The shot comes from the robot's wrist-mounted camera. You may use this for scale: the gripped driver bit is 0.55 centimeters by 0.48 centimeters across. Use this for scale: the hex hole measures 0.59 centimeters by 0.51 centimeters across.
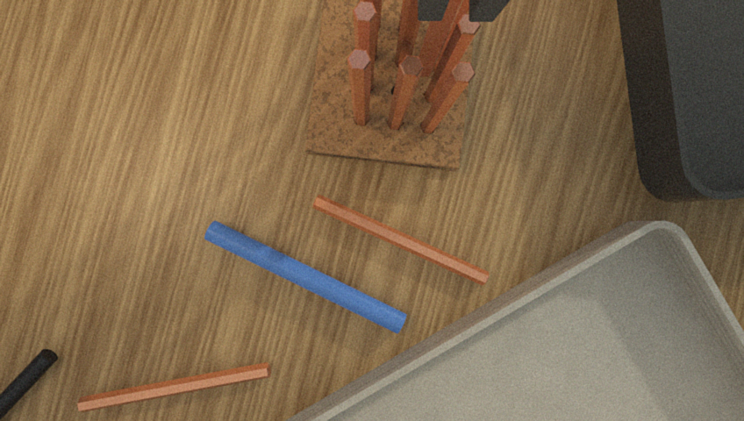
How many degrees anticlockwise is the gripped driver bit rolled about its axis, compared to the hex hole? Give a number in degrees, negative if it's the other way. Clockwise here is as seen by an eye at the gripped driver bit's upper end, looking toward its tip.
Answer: 6
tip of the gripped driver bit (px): (424, 68)
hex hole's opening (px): (398, 91)
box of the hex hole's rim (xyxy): [390, 83, 406, 98]
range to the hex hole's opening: 17.7 cm
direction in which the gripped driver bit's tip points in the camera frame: [-0.01, 0.02, 1.00]
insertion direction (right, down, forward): [-0.01, 0.02, 1.00]
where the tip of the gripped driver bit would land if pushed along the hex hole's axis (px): (415, 92)
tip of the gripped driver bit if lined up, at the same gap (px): (404, 67)
